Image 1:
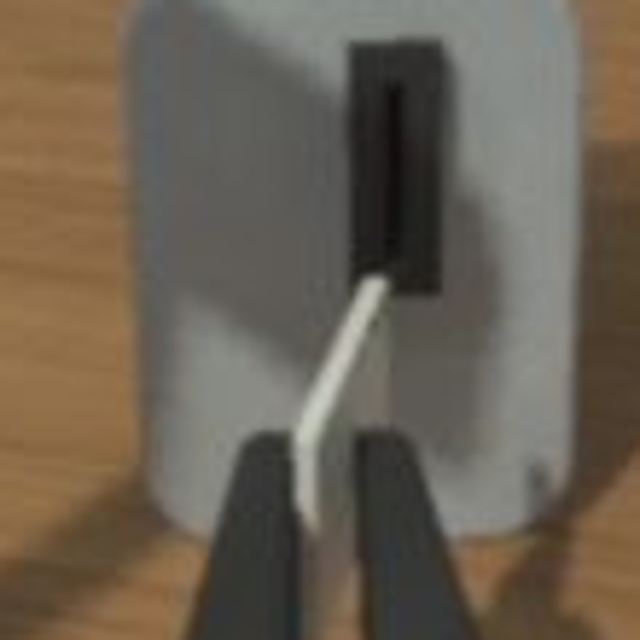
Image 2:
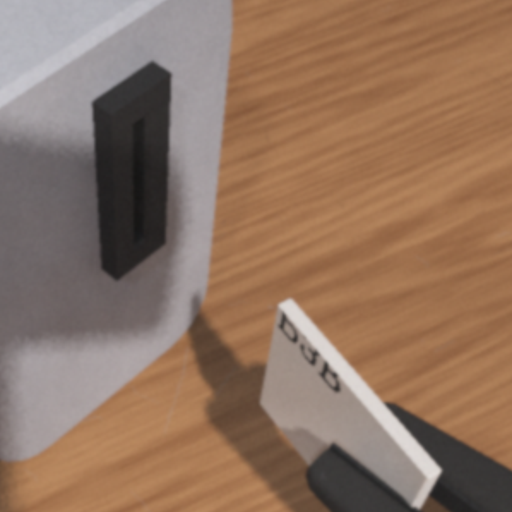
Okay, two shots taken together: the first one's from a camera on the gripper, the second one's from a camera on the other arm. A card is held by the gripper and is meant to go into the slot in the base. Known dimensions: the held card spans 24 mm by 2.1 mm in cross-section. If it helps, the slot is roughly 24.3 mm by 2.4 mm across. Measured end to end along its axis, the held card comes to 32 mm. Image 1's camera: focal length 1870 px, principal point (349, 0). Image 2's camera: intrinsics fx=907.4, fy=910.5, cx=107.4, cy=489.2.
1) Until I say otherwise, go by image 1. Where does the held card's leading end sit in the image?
(377, 376)

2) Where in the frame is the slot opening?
(396, 177)

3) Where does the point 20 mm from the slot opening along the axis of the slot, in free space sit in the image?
(404, 252)

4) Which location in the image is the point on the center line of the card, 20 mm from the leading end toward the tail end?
(336, 477)

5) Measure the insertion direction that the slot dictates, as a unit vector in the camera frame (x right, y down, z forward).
[-0.02, -0.34, 0.94]

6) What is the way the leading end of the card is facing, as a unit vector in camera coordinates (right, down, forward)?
[0.22, -0.32, 0.92]

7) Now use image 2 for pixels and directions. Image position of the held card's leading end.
(273, 354)

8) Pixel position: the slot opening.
(141, 187)

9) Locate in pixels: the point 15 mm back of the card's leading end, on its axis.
(334, 427)

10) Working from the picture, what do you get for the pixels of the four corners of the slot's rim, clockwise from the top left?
(135, 125), (147, 117), (146, 239), (136, 247)

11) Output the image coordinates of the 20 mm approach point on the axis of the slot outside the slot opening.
(238, 257)

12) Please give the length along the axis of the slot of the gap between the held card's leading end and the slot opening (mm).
31.5

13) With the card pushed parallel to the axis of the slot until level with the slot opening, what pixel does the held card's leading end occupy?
(126, 241)

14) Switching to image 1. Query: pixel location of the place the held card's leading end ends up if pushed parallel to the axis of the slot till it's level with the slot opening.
(368, 243)

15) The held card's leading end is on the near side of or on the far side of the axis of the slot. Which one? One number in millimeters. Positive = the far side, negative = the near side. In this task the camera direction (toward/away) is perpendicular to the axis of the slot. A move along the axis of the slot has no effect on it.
8.8

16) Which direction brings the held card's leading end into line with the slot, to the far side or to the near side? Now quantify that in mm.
8.8 mm to the near side

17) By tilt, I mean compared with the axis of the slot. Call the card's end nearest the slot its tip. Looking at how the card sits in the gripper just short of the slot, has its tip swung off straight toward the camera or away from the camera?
Its tip has swung 2.0° away from the camera.

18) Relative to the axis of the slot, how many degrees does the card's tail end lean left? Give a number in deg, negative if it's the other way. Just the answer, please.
13.9

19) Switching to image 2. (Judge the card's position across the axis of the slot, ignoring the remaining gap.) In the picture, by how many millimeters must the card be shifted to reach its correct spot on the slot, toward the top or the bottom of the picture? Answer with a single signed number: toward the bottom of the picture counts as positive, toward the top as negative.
-8.1 mm

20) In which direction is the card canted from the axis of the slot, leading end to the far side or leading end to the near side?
far side

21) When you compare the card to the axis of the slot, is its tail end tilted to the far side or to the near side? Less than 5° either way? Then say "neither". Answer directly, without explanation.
near side
